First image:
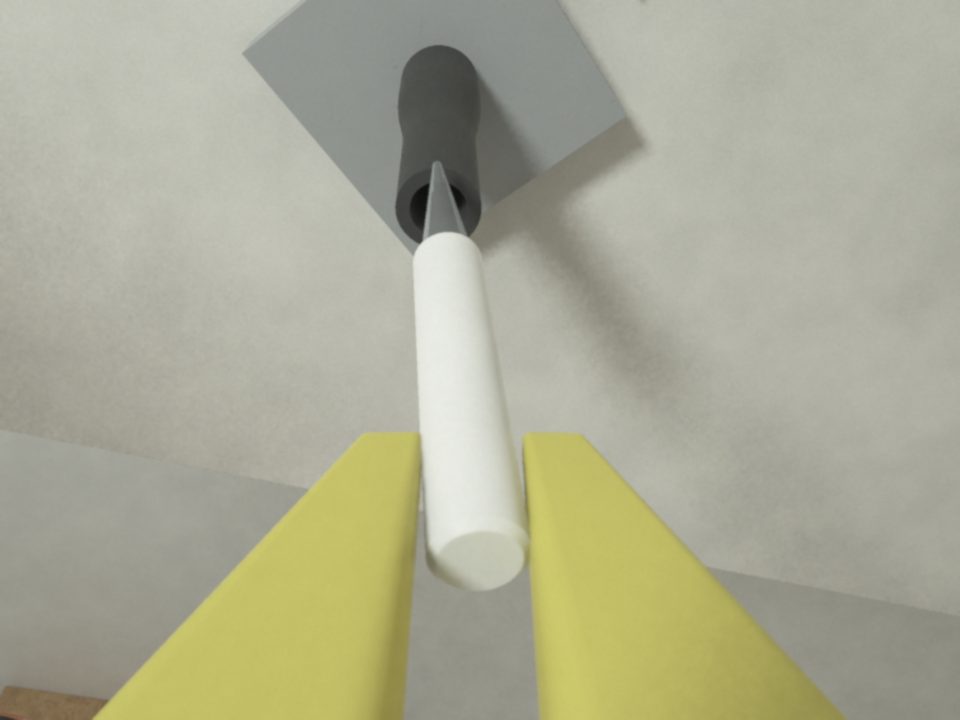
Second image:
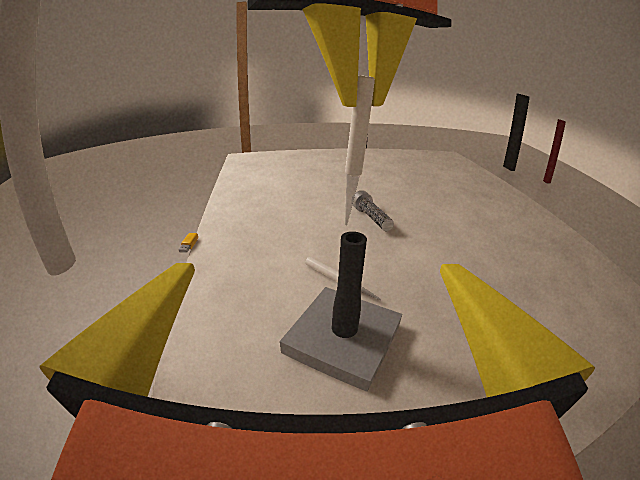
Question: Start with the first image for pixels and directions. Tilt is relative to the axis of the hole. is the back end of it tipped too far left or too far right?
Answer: right
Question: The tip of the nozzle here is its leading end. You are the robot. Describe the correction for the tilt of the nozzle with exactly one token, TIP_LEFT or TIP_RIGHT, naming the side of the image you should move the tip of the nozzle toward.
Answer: TIP_RIGHT
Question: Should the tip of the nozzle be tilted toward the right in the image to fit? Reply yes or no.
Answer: yes
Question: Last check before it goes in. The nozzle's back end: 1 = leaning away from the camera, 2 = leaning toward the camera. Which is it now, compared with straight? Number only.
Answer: 1
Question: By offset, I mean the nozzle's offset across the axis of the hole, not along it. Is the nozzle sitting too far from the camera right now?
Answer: No
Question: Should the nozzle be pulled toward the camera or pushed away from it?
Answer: pushed
